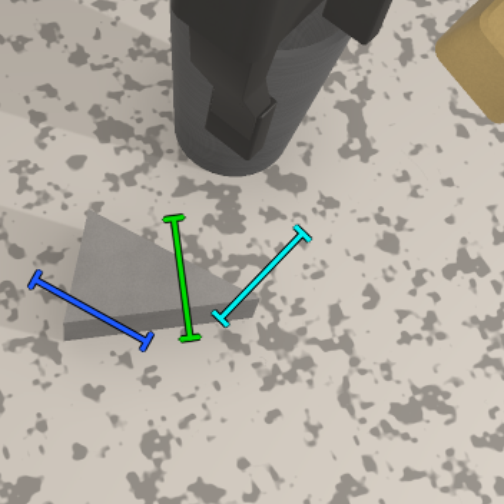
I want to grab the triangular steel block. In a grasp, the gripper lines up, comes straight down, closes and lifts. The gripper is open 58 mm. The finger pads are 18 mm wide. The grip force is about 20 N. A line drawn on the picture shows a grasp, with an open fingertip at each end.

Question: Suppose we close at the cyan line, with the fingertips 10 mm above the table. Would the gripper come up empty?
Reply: Yes.
